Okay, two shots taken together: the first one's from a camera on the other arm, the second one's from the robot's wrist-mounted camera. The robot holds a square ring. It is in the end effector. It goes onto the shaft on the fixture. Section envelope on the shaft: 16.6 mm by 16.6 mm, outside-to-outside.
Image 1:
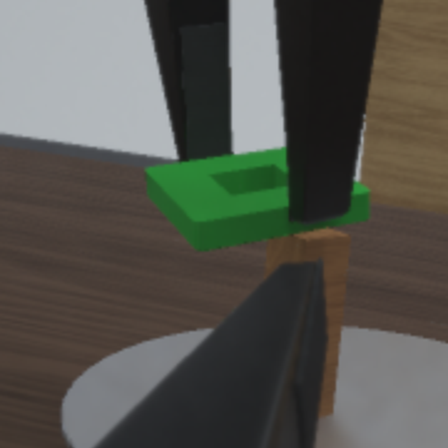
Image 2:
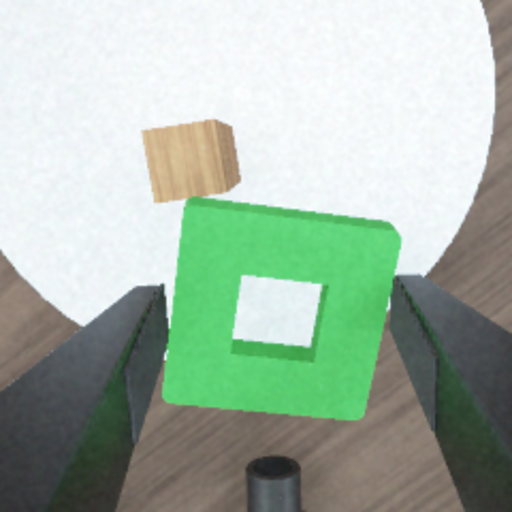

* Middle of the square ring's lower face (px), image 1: (255, 207)
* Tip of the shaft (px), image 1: (309, 231)
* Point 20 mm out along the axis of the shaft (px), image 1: (316, 161)
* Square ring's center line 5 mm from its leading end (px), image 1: (254, 187)
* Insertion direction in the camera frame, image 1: [-0.11, 0.98, 0.19]
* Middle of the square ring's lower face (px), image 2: (276, 305)
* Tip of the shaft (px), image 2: (184, 161)
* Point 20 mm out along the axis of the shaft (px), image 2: (169, 163)
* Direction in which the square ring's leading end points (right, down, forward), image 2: [-0.07, -0.34, 0.94]
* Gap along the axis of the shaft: 12.0 mm
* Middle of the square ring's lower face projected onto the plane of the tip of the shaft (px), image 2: (277, 294)
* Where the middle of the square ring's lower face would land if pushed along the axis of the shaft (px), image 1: (251, 254)
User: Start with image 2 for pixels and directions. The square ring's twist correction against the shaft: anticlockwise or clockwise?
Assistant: The twist correction is anticlockwise.
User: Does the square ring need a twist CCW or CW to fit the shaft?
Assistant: It needs a 17° twist CCW.
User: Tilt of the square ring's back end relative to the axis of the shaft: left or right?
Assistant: Right
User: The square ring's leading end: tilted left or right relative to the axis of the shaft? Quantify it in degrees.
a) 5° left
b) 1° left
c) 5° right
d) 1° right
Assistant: a
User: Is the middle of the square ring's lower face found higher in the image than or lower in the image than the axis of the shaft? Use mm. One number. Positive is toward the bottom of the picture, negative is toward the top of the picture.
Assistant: 30.1
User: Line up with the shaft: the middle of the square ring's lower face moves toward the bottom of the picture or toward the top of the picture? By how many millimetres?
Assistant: 30.1 mm up
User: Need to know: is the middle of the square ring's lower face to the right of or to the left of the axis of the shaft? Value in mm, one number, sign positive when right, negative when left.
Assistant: 20.8
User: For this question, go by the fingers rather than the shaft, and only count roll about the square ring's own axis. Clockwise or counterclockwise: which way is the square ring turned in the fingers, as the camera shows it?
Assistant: clockwise
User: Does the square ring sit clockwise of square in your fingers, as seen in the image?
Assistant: Yes
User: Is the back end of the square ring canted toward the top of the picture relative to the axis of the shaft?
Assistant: No
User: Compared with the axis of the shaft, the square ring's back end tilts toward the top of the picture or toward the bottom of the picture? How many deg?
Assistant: 11° down
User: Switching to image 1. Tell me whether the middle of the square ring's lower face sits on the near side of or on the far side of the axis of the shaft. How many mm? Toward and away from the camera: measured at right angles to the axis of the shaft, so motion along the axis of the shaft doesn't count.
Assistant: 33.5 mm to the near side
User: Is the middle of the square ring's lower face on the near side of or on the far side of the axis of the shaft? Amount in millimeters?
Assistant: 33.5 mm to the near side
